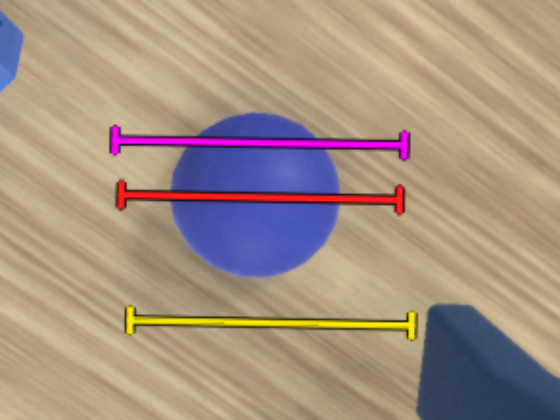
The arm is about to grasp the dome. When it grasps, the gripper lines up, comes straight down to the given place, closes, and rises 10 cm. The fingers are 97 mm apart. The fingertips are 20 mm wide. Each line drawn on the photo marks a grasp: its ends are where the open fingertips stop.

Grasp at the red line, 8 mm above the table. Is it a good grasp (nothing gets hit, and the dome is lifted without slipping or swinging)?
Yes.
